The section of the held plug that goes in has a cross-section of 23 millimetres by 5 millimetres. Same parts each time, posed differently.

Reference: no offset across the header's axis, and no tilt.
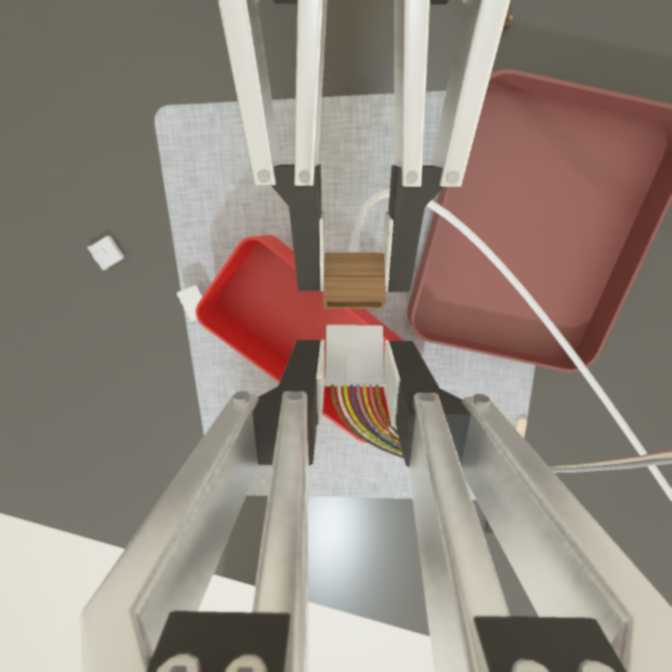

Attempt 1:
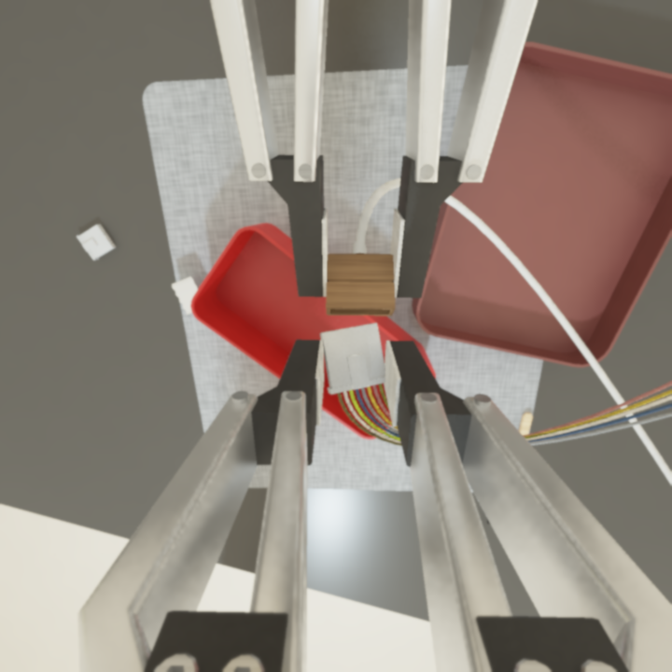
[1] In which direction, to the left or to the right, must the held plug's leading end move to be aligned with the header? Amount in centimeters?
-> 0.5 cm right
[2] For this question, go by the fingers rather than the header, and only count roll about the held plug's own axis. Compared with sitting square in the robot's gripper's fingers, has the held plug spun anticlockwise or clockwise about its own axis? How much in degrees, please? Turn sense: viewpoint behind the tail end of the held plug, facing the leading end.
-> 12° clockwise
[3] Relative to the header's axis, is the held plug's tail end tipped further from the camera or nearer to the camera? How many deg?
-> 18° further
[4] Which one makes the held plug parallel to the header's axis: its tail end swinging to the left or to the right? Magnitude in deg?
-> 10° left
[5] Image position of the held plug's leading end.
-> (348, 327)
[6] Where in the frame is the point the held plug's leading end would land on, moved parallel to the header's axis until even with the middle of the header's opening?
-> (348, 317)
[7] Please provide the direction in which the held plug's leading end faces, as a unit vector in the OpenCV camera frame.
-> [-0.18, -0.98, -0.01]
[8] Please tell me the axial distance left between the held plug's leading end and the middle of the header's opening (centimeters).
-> 0.5

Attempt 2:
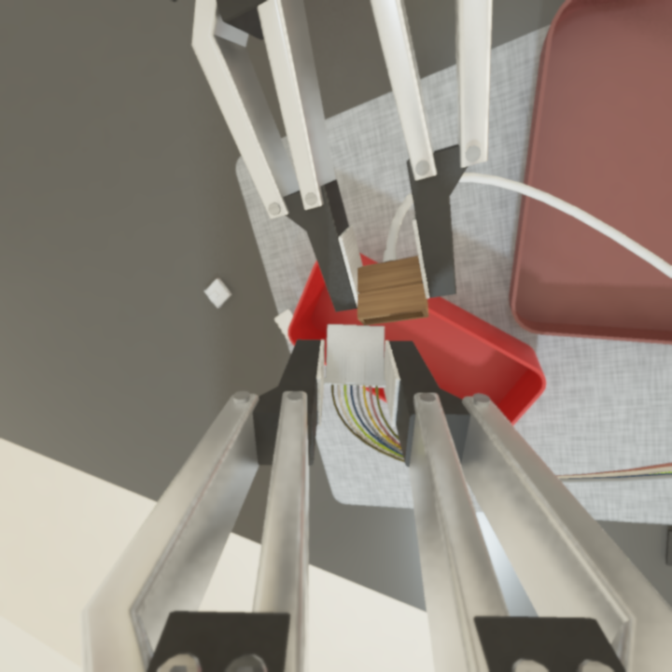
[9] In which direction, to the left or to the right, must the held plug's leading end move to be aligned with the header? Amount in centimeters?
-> 1.5 cm right
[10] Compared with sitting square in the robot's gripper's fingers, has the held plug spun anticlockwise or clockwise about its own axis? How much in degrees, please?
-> 0°
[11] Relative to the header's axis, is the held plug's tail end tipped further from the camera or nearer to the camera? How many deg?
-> 3° further
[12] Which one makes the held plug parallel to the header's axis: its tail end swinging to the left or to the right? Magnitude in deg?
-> 2° right
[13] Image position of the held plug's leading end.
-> (355, 327)
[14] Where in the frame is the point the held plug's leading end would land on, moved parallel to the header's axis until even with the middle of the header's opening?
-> (355, 325)
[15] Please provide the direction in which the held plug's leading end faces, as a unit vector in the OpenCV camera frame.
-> [0.04, -0.96, 0.29]
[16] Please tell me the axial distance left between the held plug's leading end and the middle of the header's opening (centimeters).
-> 0.1
